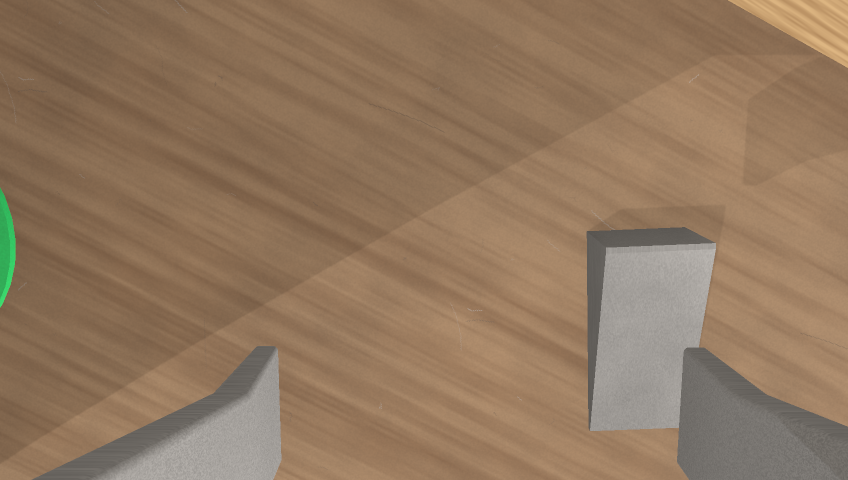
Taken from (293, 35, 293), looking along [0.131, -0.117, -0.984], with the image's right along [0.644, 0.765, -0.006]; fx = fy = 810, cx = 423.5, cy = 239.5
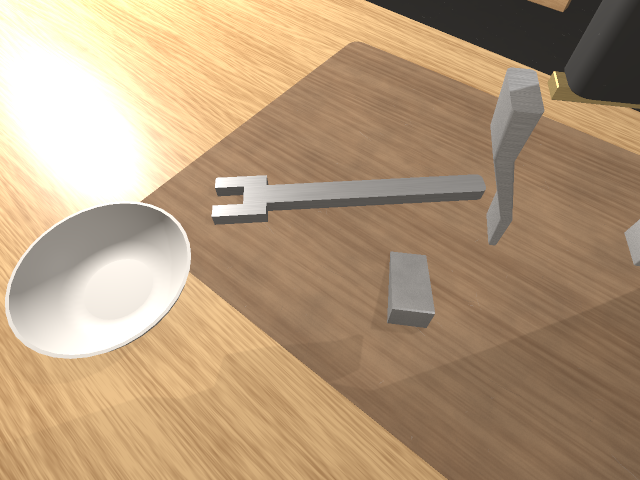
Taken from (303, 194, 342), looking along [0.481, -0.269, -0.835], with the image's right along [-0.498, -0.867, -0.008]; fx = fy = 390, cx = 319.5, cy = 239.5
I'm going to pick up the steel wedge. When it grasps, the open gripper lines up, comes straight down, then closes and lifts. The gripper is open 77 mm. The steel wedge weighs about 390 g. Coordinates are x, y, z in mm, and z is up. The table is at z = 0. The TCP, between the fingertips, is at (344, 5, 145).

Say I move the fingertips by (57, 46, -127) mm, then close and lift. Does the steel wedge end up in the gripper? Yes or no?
Yes

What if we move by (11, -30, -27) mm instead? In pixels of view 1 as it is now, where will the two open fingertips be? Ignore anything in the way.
(237, 477) and (570, 478)

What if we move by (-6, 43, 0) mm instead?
(431, 243) and (847, 244)

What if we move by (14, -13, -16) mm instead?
(293, 460) and (649, 461)

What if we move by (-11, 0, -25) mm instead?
(267, 327) and (615, 328)
